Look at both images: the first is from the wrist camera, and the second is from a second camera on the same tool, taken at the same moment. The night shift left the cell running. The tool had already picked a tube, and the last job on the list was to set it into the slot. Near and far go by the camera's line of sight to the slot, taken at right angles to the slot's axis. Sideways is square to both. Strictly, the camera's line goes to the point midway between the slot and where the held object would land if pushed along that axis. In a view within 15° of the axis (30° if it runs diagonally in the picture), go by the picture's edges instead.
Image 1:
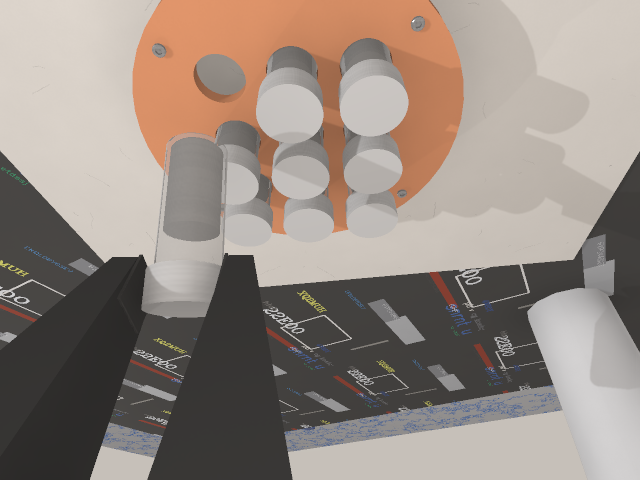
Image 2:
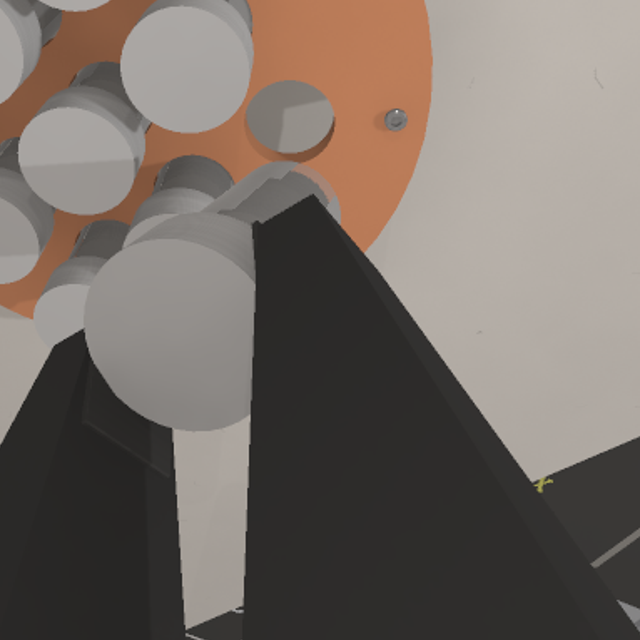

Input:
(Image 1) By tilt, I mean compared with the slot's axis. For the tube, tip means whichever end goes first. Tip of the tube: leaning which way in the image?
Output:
Left

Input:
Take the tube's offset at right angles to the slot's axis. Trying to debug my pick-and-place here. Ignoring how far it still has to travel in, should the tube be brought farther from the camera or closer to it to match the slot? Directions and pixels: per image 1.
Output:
Closer

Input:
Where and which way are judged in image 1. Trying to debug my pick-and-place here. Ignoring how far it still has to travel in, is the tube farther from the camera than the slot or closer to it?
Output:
Farther

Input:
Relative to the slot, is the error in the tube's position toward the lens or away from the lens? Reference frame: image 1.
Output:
Away from the lens

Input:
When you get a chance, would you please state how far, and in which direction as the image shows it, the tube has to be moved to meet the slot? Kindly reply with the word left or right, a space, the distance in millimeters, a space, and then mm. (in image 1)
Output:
right 0.9 mm

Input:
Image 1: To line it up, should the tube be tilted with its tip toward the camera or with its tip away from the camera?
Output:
Tilt it 16° with its tip away from the camera.

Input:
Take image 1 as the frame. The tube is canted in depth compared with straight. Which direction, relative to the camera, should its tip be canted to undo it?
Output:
Away from the camera
